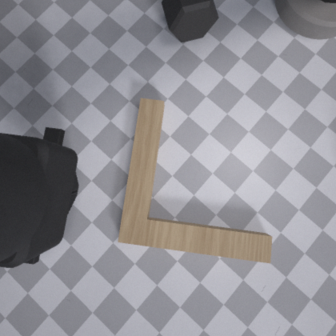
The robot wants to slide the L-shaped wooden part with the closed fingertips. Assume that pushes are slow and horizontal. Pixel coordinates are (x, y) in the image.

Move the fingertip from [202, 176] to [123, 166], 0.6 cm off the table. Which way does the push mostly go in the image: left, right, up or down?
left

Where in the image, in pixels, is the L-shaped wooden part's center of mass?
[171, 200]

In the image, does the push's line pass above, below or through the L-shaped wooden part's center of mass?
Above it

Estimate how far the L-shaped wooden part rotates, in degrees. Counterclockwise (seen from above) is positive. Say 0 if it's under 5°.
12
